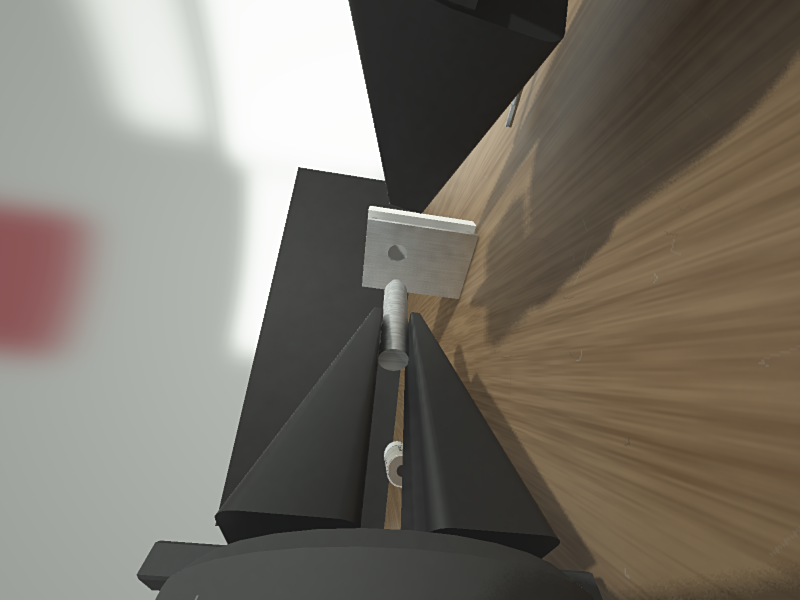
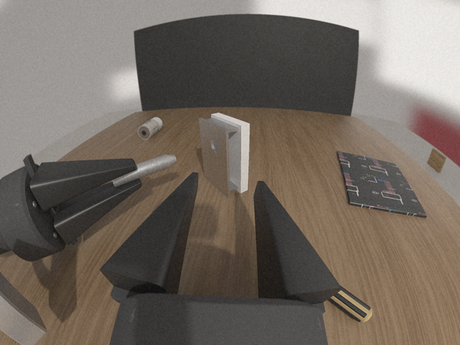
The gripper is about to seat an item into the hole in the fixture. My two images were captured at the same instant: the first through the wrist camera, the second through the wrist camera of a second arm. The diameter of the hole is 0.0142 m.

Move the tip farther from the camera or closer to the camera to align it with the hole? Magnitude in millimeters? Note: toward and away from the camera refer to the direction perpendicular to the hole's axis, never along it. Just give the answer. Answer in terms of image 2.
0.1 mm farther

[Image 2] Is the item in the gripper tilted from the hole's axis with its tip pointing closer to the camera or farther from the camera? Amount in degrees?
0 degrees

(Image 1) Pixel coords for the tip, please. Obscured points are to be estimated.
(396, 284)

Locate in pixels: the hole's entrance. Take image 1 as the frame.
(397, 253)

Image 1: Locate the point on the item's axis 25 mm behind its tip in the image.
(395, 308)

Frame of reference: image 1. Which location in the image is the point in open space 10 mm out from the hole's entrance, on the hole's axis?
(397, 259)

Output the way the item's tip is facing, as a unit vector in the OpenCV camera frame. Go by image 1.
[0.01, -0.56, 0.83]

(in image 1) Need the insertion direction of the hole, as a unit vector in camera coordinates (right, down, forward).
[0.01, -0.55, 0.83]

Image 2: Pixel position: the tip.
(175, 158)

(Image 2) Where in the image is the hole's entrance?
(214, 146)

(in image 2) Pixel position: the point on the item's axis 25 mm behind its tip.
(150, 166)

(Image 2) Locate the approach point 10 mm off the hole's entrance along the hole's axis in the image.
(206, 148)

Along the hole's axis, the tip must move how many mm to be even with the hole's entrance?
44.3 mm

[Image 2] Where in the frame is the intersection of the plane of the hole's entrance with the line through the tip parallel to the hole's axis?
(214, 146)

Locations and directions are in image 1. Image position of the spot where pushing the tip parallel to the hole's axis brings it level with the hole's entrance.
(397, 253)
